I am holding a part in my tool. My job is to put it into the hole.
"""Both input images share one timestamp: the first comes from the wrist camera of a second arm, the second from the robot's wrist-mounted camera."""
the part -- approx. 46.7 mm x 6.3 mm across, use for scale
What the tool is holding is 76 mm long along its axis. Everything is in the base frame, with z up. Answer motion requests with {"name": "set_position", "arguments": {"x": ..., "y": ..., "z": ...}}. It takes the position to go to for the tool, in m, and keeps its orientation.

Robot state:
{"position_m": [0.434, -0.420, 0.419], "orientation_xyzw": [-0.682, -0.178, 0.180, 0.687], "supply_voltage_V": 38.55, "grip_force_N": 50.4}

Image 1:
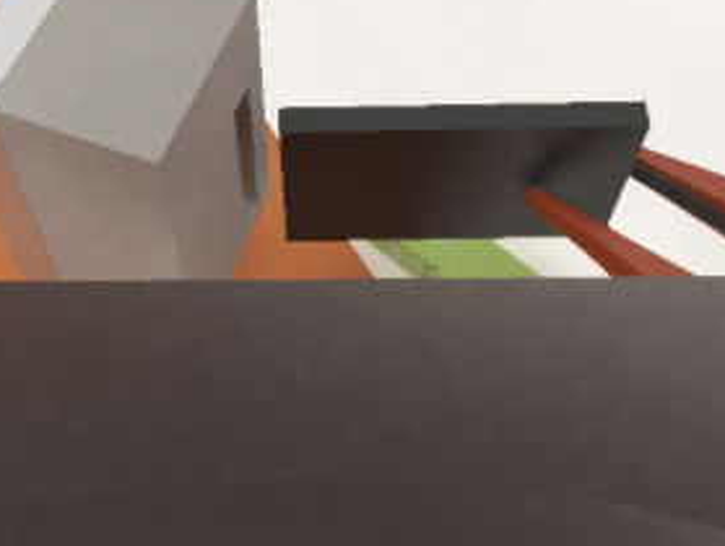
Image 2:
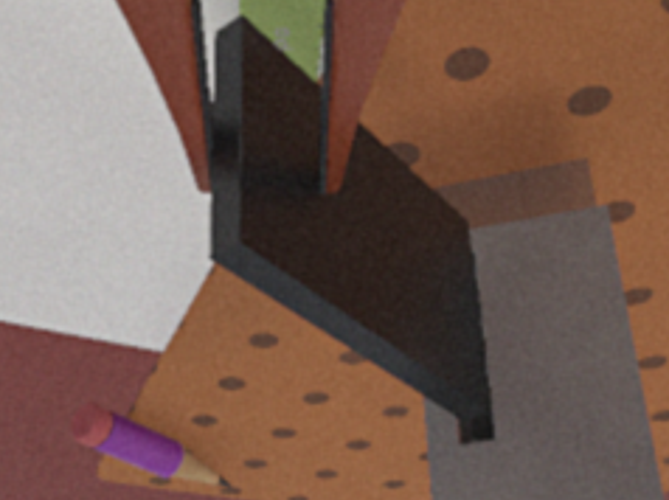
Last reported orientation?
[-0.682, -0.178, 0.180, 0.687]
